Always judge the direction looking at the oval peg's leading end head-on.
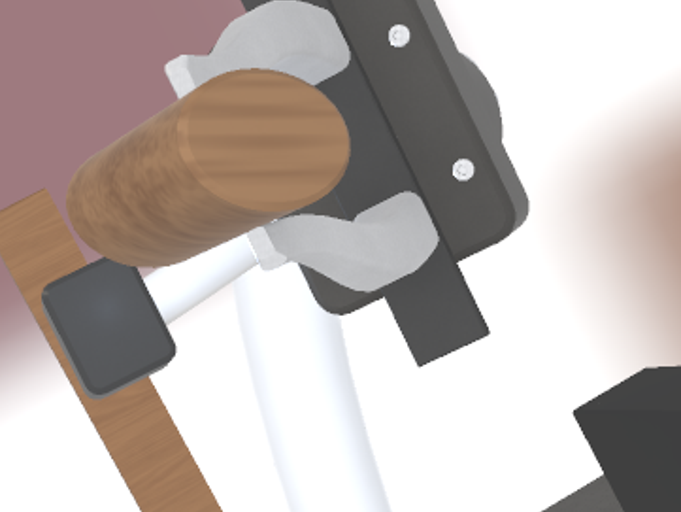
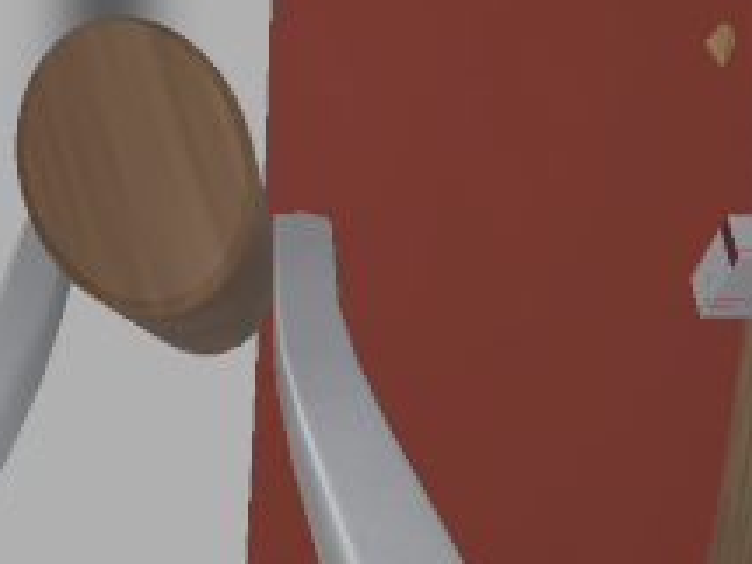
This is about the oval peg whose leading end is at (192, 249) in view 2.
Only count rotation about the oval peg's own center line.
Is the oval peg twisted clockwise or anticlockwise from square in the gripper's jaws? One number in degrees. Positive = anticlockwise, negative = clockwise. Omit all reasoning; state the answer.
-19.2
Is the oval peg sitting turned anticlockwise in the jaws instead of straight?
no
